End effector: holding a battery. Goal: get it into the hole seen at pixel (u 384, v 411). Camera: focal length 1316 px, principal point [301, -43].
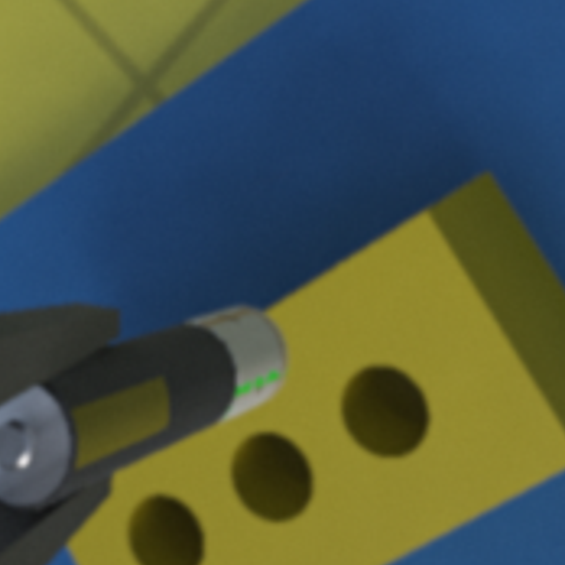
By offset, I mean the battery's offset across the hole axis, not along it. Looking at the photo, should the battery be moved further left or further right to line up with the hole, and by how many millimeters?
Further right, 1.8 mm
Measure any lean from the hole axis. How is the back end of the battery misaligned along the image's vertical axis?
Tilted up
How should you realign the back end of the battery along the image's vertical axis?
Tilt it down
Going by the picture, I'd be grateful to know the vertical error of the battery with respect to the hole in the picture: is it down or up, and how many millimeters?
Up, 20.2 mm
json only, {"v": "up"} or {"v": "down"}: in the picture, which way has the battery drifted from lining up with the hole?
{"v": "up"}
